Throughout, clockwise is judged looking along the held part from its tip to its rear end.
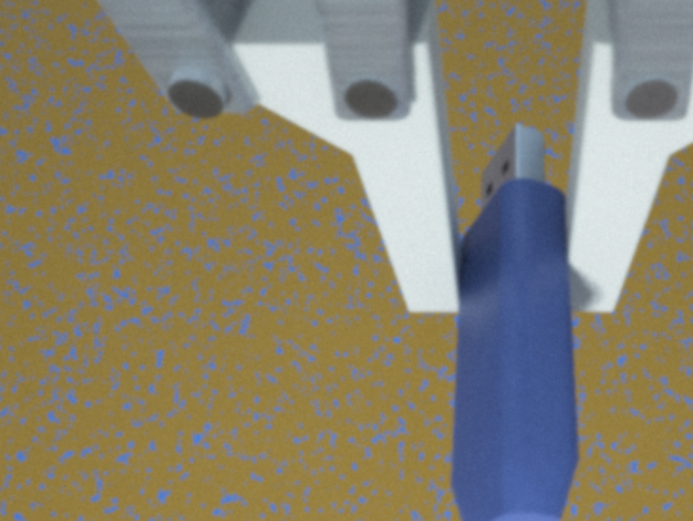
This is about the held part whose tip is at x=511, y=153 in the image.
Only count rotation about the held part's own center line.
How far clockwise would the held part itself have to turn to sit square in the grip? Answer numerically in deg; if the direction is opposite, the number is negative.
26
